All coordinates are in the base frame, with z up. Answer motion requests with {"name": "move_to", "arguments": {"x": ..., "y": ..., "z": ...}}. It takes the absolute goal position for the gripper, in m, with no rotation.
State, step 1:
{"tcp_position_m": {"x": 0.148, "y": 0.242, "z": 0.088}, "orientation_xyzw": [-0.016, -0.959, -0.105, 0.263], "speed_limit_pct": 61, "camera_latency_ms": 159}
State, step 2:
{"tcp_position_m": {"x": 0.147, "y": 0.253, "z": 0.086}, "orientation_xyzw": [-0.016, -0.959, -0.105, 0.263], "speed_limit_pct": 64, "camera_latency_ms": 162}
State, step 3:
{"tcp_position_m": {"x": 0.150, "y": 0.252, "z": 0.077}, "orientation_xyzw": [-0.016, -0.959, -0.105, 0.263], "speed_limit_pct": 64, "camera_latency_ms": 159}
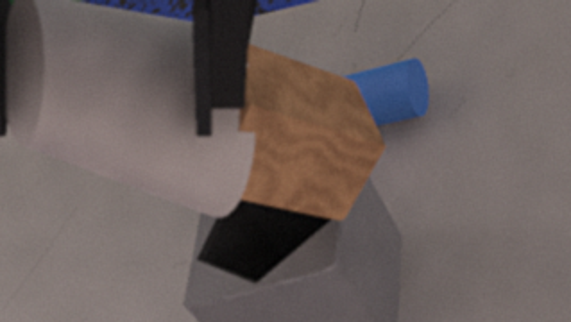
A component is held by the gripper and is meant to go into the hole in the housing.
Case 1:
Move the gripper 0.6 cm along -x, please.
{"name": "move_to", "arguments": {"x": 0.144, "y": 0.252, "z": 0.077}}

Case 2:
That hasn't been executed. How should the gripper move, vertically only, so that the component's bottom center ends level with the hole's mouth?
{"name": "move_to", "arguments": {"x": 0.150, "y": 0.252, "z": 0.069}}
